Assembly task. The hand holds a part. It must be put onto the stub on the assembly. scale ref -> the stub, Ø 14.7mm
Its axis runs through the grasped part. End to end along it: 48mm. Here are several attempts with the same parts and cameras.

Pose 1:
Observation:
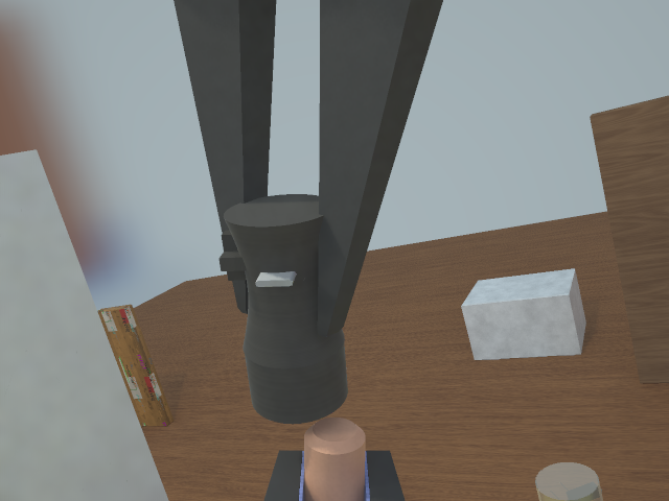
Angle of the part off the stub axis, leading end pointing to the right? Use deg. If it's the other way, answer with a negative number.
4.7

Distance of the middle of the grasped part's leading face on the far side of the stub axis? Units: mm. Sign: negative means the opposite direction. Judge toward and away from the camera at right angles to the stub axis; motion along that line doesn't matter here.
8

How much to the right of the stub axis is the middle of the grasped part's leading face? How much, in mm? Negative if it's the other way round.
-8
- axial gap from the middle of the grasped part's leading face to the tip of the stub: 5 mm

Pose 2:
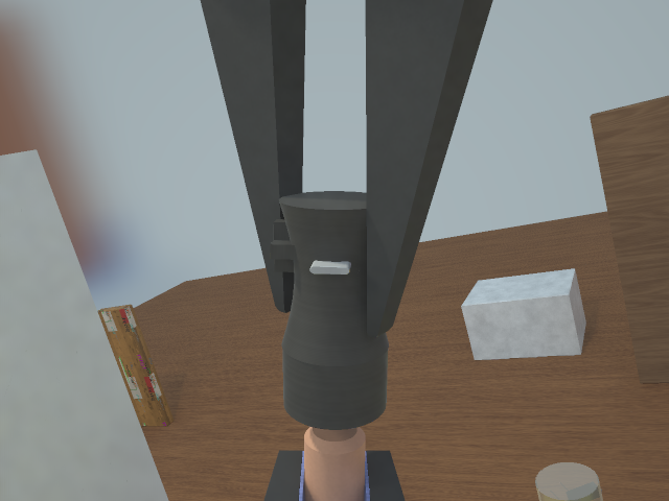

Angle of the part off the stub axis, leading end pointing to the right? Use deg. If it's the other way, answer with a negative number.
0.0

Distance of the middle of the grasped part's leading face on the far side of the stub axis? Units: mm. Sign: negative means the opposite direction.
0

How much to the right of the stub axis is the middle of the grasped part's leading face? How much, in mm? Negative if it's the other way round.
0
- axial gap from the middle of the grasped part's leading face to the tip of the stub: 7 mm

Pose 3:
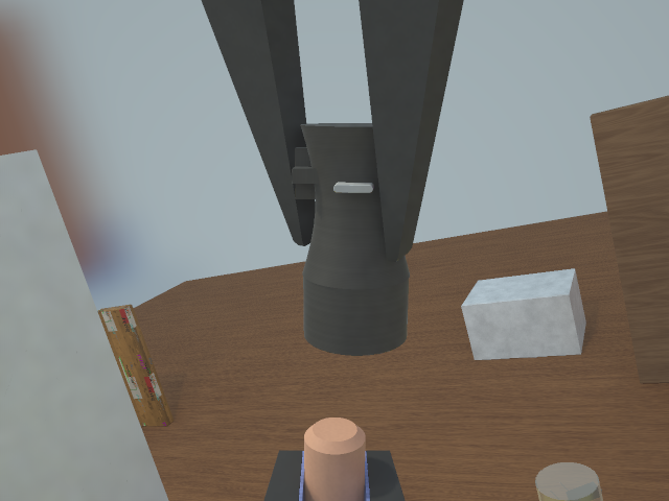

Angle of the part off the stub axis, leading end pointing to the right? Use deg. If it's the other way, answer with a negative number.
0.2

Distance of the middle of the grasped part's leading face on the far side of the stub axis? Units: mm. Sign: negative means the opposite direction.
4

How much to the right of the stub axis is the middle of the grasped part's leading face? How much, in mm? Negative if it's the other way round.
5
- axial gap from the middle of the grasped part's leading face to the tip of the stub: 23 mm
